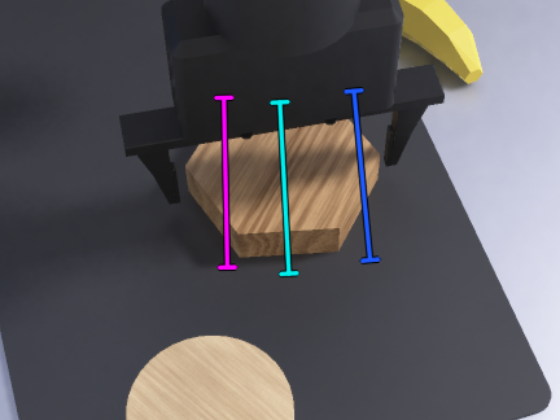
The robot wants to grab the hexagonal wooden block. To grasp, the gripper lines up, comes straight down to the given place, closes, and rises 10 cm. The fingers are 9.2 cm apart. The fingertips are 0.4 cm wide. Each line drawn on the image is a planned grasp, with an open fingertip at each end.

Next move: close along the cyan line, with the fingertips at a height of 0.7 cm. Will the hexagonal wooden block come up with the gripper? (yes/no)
yes
